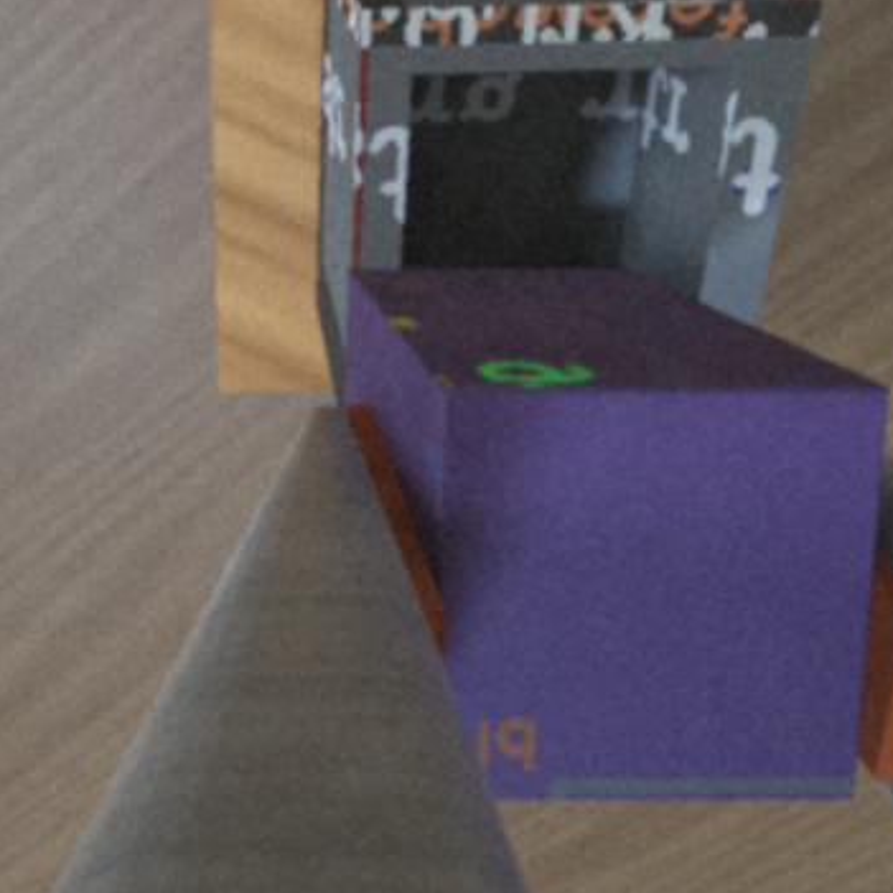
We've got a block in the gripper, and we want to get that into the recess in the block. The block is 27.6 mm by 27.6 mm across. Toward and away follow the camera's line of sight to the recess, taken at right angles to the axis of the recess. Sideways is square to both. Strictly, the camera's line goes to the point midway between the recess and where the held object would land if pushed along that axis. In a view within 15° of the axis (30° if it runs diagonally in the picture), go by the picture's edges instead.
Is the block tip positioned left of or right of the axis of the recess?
left

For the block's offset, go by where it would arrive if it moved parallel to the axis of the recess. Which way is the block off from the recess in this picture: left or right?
left

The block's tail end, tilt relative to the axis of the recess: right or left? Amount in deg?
right, 8 degrees

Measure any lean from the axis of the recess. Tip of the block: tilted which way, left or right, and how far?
8° to the left

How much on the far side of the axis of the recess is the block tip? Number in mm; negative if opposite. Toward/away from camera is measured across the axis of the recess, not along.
7.4

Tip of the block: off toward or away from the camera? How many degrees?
Away, 14°

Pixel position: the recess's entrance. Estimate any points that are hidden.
(558, 220)

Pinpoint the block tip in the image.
(481, 403)

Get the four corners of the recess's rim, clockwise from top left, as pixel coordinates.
(411, 73), (742, 65), (690, 351), (394, 358)

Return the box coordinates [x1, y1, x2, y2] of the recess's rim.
[394, 65, 742, 358]

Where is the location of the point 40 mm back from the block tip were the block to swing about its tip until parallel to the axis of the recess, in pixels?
(620, 728)

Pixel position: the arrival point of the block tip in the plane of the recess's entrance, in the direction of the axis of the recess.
(455, 340)
